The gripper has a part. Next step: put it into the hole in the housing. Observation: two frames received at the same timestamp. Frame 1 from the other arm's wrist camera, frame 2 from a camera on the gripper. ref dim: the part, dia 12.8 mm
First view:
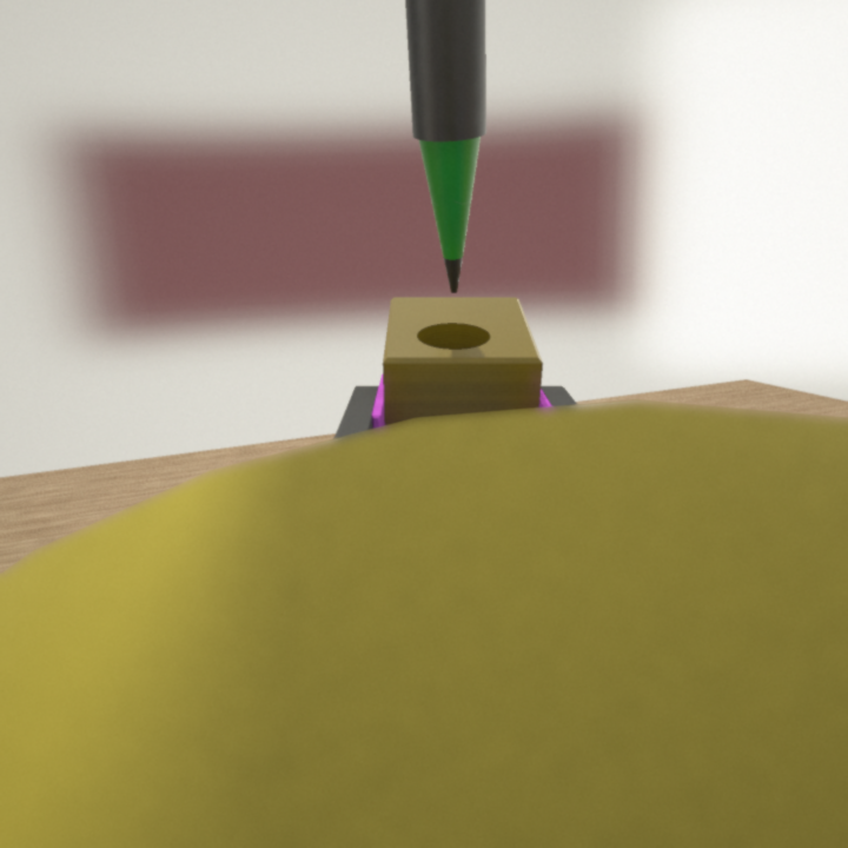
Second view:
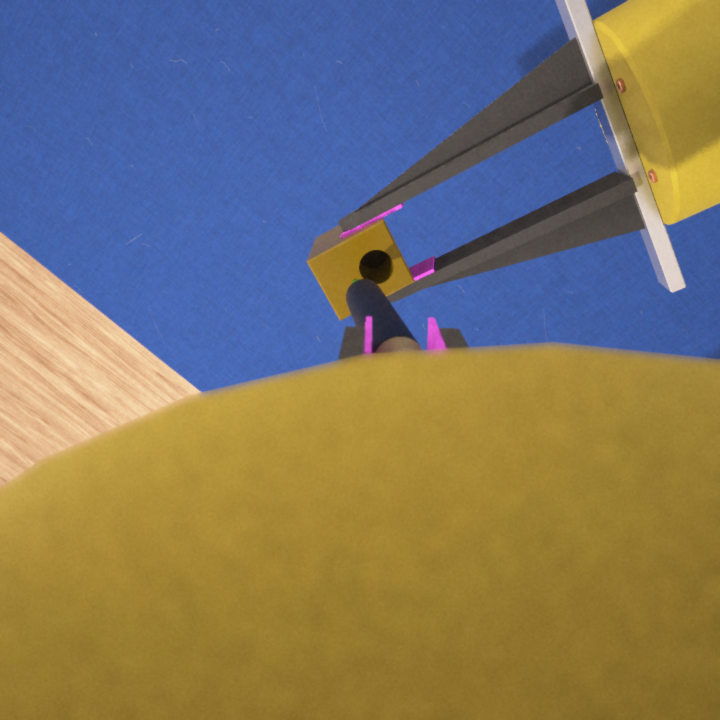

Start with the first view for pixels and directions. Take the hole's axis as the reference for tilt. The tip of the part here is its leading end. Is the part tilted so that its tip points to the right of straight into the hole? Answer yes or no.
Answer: yes
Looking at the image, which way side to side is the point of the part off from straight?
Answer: Right
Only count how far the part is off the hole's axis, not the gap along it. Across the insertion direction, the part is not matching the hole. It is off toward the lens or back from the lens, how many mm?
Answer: Back from the lens, 10 mm.
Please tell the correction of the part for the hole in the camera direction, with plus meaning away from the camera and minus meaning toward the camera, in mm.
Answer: -10 mm
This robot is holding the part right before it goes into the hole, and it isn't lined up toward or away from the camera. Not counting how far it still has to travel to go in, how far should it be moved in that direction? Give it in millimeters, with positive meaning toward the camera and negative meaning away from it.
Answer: +10 mm
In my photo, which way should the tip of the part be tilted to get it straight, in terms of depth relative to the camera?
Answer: Toward the camera
